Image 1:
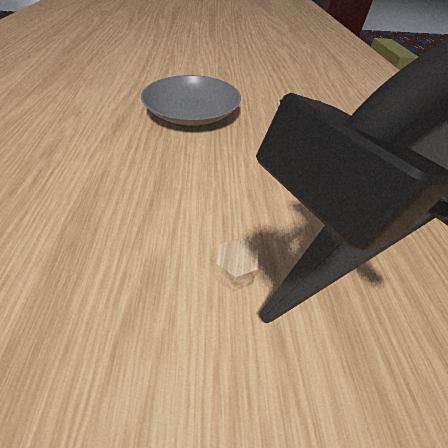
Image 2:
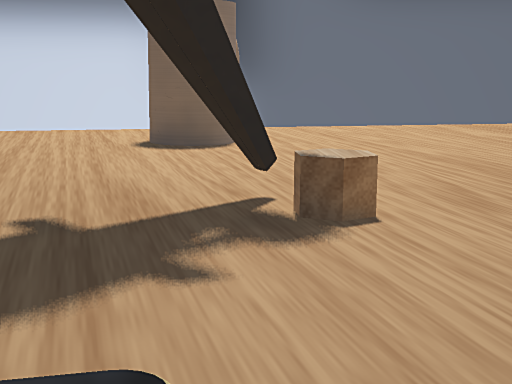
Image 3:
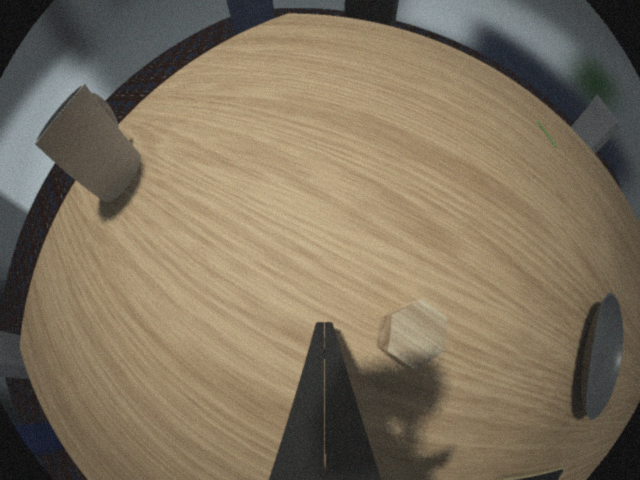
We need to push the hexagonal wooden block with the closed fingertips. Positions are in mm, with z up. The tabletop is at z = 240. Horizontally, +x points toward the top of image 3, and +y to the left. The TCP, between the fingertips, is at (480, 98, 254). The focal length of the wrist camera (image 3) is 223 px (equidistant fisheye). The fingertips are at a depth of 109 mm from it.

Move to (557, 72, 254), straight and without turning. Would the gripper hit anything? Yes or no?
No
